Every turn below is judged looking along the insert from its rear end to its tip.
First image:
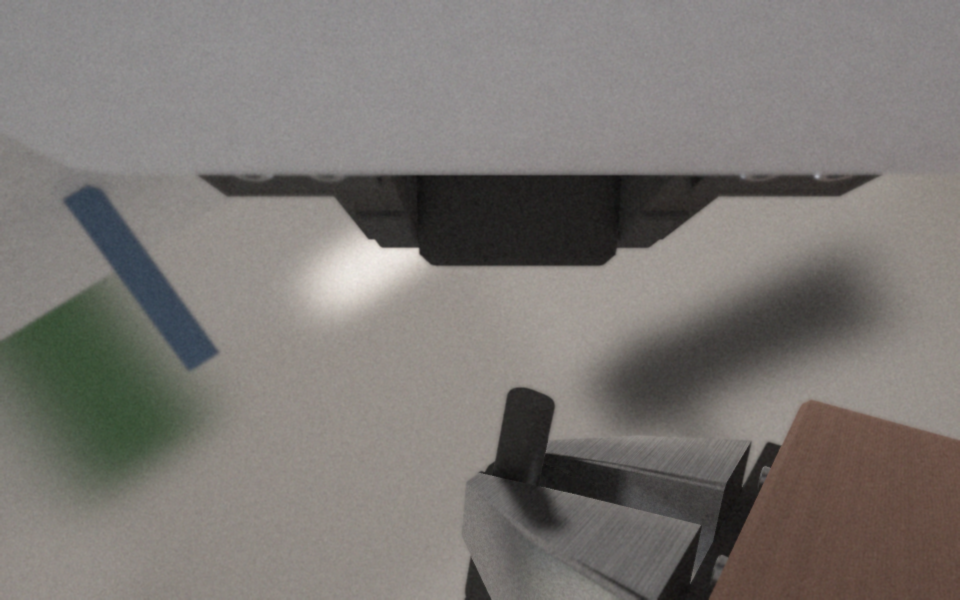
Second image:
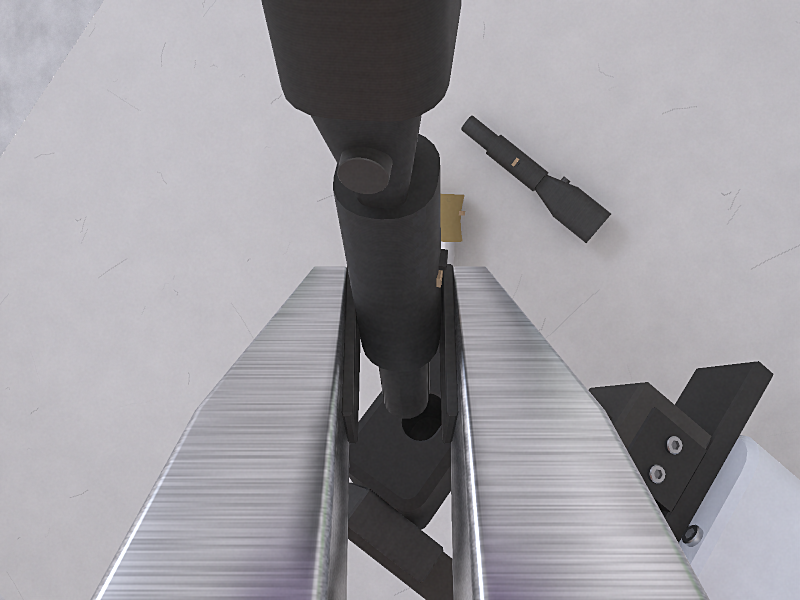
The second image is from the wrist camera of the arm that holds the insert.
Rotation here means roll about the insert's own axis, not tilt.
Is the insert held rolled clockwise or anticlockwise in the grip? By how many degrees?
Clockwise, 8 degrees
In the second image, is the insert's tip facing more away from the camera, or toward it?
Away
